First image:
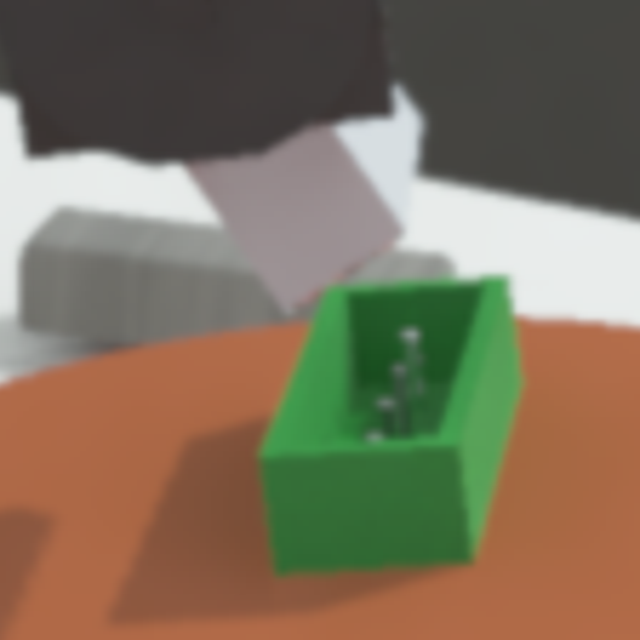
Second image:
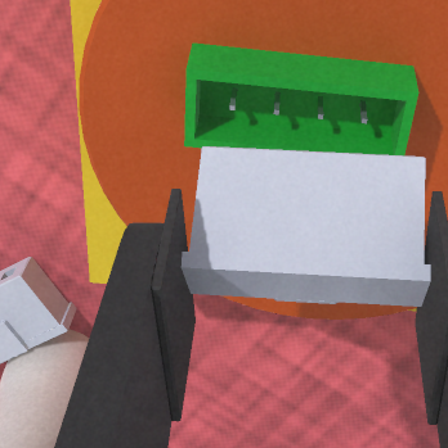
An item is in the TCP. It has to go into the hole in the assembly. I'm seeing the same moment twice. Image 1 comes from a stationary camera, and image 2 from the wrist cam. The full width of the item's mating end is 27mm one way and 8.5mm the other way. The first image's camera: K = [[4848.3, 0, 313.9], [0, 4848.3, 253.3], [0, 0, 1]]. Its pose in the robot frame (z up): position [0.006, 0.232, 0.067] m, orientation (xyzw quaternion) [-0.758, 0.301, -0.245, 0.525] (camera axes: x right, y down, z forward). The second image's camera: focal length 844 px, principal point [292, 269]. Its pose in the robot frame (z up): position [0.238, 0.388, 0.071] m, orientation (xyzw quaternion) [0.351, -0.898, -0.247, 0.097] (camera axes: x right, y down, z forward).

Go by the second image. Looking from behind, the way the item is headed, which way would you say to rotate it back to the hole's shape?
Clockwise.
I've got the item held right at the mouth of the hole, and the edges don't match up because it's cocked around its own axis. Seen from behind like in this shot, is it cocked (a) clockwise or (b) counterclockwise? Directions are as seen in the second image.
b
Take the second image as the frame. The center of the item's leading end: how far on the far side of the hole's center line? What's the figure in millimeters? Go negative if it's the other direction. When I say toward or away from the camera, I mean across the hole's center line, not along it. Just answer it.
0.7
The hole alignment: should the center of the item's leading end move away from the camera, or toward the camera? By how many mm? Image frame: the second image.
toward, 0.7 mm
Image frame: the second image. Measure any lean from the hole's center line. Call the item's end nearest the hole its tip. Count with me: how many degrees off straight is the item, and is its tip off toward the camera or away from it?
28.0 degrees, toward the camera.
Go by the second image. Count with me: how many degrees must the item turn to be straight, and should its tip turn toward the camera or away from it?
28.0 degrees, away from the camera.
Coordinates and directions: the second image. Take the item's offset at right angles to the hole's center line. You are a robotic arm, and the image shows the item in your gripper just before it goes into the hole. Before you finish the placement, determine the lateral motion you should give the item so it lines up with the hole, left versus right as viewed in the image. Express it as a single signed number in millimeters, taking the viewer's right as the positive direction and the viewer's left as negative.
-2.0 mm
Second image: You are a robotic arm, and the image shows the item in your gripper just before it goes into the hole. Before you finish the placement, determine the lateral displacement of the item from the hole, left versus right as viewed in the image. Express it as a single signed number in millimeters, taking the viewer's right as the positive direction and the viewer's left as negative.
+2.0 mm
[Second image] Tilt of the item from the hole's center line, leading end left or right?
right
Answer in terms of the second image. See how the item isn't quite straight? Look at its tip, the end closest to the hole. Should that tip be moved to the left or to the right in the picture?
Left
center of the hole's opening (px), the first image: [389, 361]
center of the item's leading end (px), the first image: [358, 215]
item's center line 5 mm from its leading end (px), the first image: [310, 148]
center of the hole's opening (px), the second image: [298, 120]
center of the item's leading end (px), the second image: [313, 166]
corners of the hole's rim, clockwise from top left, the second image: [196, 79], [406, 100], [393, 158], [194, 139]
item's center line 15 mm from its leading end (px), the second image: [305, 278]
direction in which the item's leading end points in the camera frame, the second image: [0.07, -0.93, 0.36]
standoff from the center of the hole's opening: 10.0 mm
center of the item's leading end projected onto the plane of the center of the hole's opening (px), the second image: [313, 125]
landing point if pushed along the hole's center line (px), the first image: [377, 373]
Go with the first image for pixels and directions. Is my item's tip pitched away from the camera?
No.
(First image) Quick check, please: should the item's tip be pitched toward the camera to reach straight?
No
